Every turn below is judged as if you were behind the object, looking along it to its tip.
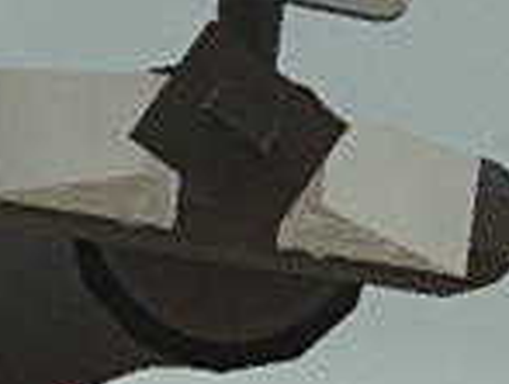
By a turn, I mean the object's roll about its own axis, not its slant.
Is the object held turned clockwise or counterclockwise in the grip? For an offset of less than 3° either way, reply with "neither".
Counterclockwise
